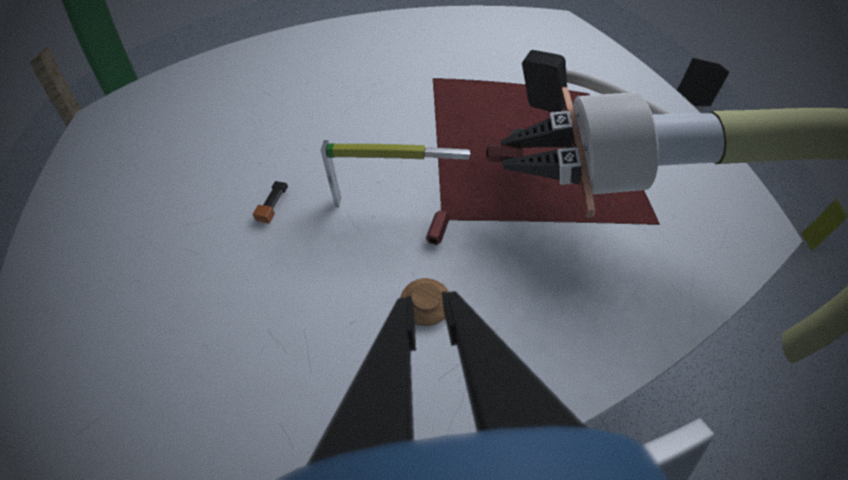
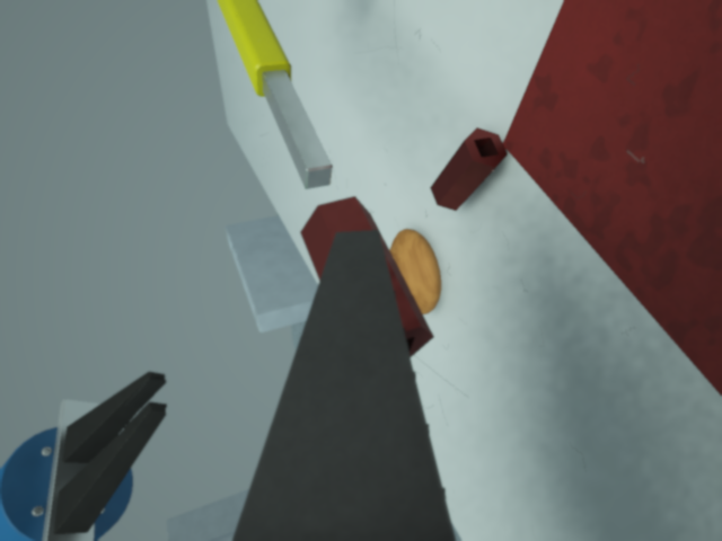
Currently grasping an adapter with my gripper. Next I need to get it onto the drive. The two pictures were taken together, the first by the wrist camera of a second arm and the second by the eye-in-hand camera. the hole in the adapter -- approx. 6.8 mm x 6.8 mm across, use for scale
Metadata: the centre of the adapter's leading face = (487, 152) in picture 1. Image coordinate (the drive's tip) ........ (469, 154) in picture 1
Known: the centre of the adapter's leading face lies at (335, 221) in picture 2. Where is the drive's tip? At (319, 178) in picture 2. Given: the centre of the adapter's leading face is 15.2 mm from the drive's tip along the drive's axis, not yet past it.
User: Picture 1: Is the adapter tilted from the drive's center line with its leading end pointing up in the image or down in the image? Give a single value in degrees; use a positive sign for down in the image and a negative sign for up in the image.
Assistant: 0.0

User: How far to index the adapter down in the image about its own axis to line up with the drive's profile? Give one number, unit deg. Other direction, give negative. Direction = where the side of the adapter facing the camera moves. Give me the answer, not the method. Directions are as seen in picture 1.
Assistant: -4.5
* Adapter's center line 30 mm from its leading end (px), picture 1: (520, 155)
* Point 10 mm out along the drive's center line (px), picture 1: (481, 155)
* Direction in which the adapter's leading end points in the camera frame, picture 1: [-1.00, -0.04, -0.01]
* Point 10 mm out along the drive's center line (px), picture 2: (333, 210)
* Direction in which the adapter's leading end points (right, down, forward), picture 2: [-0.36, -0.79, 0.50]
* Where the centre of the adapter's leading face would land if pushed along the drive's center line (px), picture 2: (312, 171)
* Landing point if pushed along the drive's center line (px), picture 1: (469, 151)
